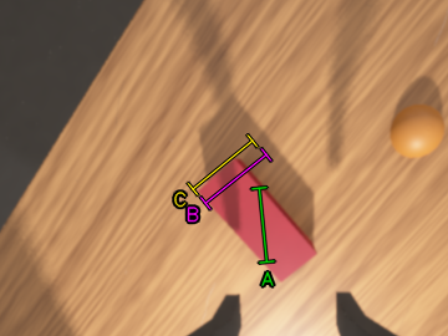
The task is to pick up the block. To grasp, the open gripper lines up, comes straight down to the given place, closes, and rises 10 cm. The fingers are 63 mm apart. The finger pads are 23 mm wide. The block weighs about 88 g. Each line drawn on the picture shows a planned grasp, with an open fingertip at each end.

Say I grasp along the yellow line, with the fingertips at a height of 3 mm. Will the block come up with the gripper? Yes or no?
Yes
